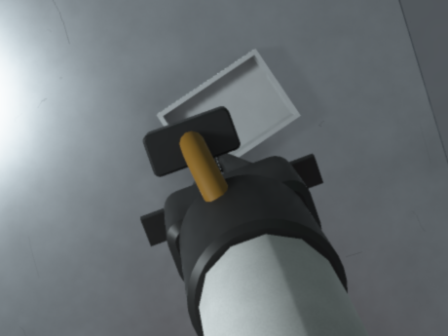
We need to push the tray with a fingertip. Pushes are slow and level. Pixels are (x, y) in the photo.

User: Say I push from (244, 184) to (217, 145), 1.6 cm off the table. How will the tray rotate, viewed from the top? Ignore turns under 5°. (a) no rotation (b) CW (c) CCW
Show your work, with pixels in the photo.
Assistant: In the photo, it goes mostly up.
The center of mass is at (227, 114).
The push's line passes left of the center of mass.
Pushing up, left of the center of mass, turns it clockwise.
Answer: b
